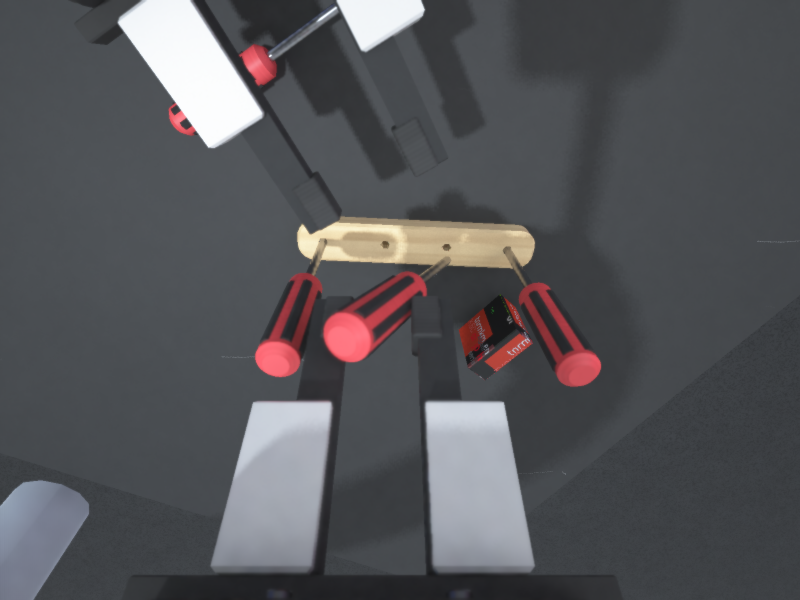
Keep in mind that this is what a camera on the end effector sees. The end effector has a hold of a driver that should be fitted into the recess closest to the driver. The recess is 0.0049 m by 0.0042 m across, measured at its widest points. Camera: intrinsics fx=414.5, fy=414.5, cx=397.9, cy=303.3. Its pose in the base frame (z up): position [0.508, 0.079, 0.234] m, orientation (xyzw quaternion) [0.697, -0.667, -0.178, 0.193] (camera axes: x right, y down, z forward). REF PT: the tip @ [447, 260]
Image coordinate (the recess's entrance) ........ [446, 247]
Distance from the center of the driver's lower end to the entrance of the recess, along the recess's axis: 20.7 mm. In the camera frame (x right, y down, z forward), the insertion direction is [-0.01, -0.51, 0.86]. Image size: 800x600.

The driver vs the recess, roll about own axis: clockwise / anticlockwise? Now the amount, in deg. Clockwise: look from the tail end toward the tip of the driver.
Unclear from this view: probably between 16 degrees clockwise and 16 degrees anticlockwise. A closer look or another angle would help.

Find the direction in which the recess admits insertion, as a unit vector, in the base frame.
[0.00, 0.00, -1.00]

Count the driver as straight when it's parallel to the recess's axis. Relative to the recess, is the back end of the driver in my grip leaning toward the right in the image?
No

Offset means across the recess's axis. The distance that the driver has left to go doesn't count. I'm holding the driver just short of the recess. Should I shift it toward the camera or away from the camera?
I should shift it away from the camera.

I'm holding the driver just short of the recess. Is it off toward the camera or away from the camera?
It's off toward the camera.

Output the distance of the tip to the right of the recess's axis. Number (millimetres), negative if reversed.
-1

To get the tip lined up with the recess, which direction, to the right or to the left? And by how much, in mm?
Right, 1 mm

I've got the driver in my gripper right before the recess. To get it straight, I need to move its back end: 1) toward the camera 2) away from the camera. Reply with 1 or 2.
2

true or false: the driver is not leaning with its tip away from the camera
false

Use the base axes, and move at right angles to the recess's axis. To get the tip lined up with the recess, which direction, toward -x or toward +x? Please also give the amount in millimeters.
-x, 1 mm

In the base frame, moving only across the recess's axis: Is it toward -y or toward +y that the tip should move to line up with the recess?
-y

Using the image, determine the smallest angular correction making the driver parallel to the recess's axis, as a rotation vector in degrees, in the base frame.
[23, -11, 0]
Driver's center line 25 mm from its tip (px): [433, 270]
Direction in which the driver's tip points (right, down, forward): [0.36, -0.29, 0.88]
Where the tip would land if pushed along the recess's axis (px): [443, 245]
